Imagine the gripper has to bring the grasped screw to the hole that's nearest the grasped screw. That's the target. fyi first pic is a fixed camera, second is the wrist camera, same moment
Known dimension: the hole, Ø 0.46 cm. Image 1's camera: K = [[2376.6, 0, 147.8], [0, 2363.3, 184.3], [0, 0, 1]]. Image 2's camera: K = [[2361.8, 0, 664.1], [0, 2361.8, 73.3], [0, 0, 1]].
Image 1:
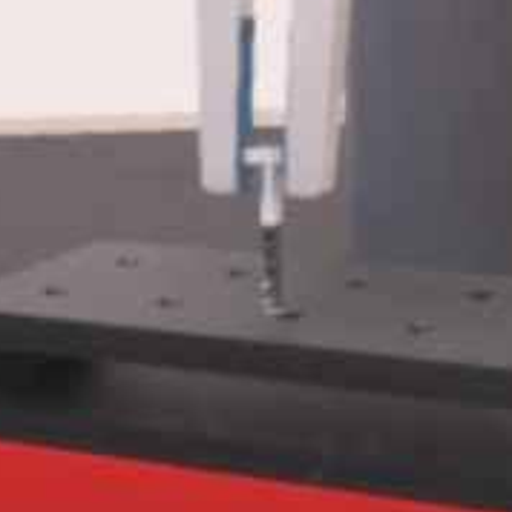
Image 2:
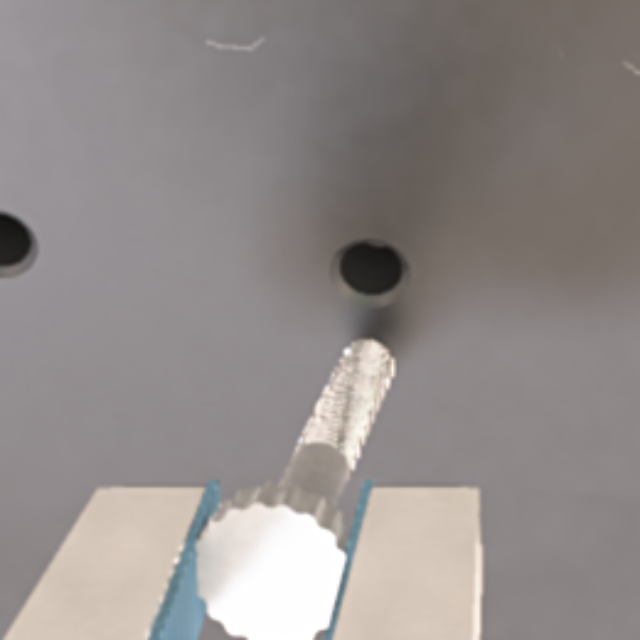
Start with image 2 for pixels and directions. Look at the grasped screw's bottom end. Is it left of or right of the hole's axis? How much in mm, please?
Right, 1.1 mm
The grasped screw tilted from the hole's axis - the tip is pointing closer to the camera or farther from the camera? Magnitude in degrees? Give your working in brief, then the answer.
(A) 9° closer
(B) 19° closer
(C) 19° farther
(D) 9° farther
If it were straight, the grasped screw would be seen about 36° from end-on
It's seen about 27° from end-on
Its rear end leans 36 - 27 = 9° closer to the camera, so its tip points farther from the camera
Answer: D
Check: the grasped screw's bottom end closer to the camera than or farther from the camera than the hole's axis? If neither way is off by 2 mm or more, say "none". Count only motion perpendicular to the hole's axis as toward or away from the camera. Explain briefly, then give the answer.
Image 2: tip at (368, 363), hole at (370, 273)
Image 1: tip at (275, 311), hole at (290, 315)
Let g be the gap along the axis, d the offset away from image 2's camera, and s the offset to the right in image 2
s ≈ 1.1 mm
In image 2 it looks 6.4 mm out along the axis: 0.55 g + 0.83 d = 6.4
In image 1 it looks 0.7 mm out along the axis: 0.97 g - 0.2 d - 0.15 s = 0.7
Solving: g = 2.2 mm, d = 6.3 mm
Answer: Farther
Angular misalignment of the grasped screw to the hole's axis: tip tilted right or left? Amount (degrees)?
Right, 6°
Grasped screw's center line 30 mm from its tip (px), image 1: (269, 150)
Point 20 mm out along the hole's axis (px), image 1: (286, 211)
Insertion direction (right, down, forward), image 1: [0.05, 0.98, 0.19]
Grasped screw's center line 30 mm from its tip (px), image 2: (272, 570)
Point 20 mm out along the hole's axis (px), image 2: (336, 442)
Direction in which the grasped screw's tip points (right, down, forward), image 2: [0.07, -0.30, 0.95]
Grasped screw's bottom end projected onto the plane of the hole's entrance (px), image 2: (371, 346)
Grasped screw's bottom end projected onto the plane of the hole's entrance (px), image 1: (275, 323)
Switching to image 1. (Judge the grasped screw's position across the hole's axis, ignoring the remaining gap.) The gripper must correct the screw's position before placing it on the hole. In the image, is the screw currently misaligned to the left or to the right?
To the left
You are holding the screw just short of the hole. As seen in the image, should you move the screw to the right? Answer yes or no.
Yes
